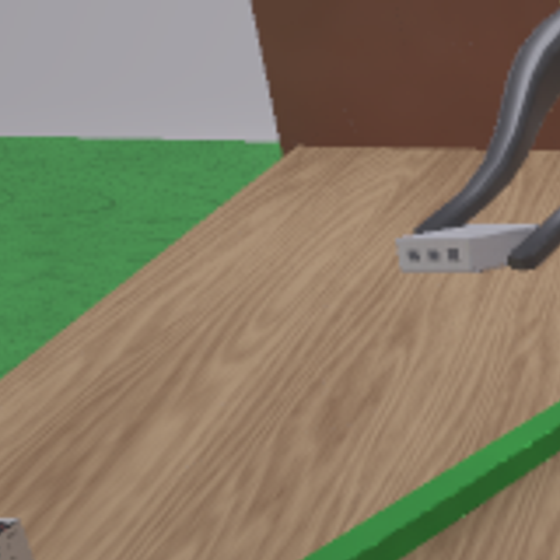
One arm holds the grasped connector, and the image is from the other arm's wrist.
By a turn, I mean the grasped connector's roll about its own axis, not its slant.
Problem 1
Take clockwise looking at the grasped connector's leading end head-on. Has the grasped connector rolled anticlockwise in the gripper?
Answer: Yes

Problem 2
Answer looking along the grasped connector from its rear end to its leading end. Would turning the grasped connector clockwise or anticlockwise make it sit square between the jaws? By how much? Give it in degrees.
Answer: Anticlockwise, 12 degrees

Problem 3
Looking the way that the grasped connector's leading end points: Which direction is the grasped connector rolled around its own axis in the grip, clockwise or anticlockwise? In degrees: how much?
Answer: Clockwise, 12 degrees
